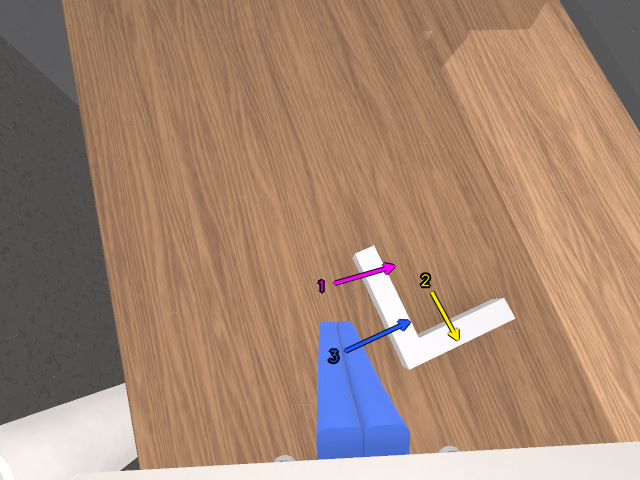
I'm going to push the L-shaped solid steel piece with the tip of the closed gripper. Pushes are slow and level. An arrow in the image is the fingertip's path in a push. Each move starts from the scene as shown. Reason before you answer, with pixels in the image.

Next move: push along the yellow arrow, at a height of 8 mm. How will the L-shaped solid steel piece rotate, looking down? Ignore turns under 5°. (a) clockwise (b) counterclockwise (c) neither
Center of mass: (420, 315)
Path: (432, 292) to (457, 338)
Looking along the push, its line passes 17 mm left of the center of mass.
Pushing on the left turns it clockwise.
Answer: a

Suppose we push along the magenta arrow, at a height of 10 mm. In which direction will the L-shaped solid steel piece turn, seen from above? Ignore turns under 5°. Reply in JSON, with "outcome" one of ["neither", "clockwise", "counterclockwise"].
Center of mass: (420, 315)
Path: (335, 283) to (393, 266)
Looking along the push, its line passes 43 mm left of the center of mass.
Pushing on the left turns it clockwise.
Answer: {"outcome": "clockwise"}
